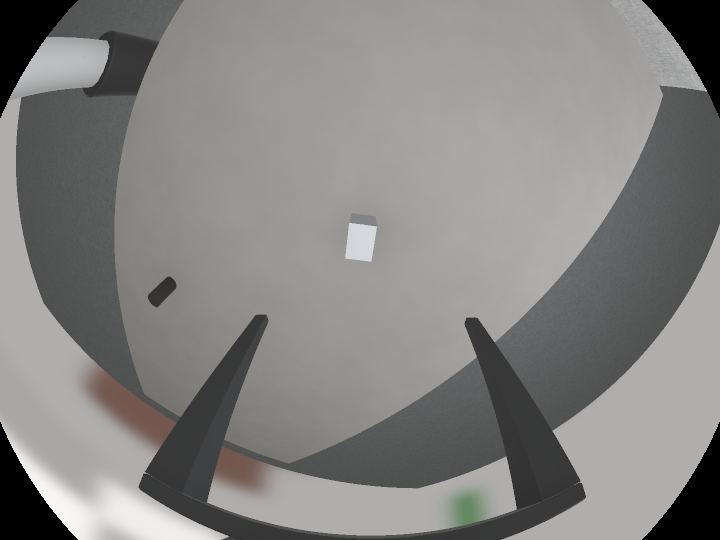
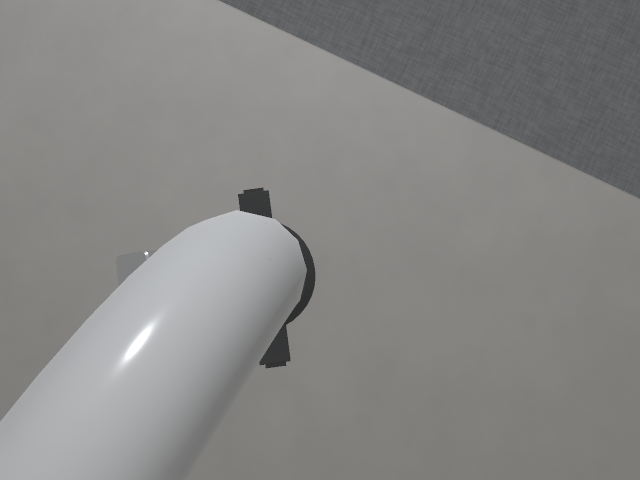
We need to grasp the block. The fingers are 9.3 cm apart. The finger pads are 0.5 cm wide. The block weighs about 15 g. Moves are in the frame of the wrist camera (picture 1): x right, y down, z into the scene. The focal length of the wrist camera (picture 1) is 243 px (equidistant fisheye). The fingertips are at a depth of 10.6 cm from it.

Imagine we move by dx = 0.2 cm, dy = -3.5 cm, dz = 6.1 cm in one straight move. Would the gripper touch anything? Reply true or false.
false

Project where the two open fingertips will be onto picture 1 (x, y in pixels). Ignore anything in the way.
(301, 252) and (433, 254)

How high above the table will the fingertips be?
4.8 cm

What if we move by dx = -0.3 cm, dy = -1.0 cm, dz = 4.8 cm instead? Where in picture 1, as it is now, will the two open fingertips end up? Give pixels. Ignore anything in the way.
(289, 289) and (432, 291)

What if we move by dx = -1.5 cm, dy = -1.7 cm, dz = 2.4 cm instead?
(258, 280) and (423, 282)
